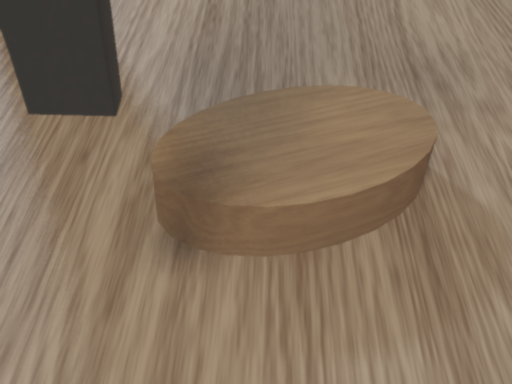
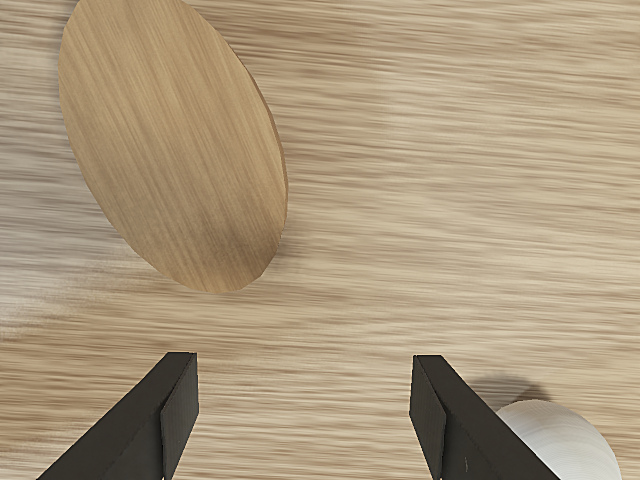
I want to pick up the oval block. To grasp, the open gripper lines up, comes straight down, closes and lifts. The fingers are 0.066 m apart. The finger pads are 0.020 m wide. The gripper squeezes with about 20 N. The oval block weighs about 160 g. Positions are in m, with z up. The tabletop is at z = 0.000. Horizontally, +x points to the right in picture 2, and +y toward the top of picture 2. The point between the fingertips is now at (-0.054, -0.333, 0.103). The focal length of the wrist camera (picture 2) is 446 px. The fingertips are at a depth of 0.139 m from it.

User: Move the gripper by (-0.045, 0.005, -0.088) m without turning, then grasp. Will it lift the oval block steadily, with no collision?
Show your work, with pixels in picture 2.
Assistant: Open fingertips: (150, 281) and (283, 283)
Their height above the table: 0.015 m
Way in: clear.
The fingers overlap it by 0.014 m from their tips.
They meet a corner or a slope.
That's too steep for friction to hold.
Answer: No
